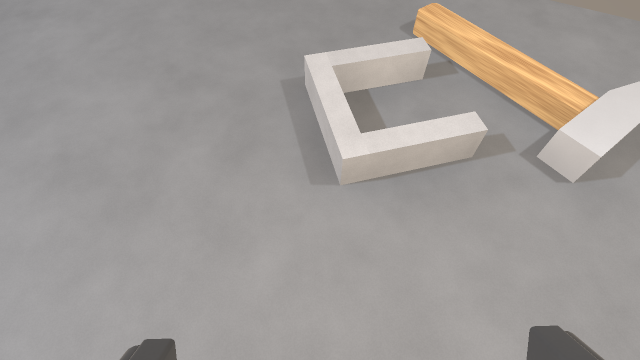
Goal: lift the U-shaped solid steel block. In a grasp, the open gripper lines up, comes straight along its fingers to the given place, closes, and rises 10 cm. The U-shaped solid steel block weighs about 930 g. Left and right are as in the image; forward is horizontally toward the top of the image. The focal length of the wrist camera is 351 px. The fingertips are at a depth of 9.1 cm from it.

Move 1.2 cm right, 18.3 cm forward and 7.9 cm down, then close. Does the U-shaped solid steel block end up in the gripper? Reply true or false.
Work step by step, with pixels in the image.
Open fingertips: [285, 98] and [408, 96]
Their height above the table: 1.1 cm
Way in: clear.
The fingers overlap it by 2.9 cm from their tips.
Width at the pads: 1.9 cm
Once gripped, the pads press on it head-on.
Weight: about 930 g
Center of mass: [371, 106]
The pads can hold that.
Answer: true

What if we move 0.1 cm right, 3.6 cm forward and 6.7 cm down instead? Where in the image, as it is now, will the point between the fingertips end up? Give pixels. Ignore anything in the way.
[340, 291]

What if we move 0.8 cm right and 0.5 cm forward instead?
[382, 331]

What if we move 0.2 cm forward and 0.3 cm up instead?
[353, 345]
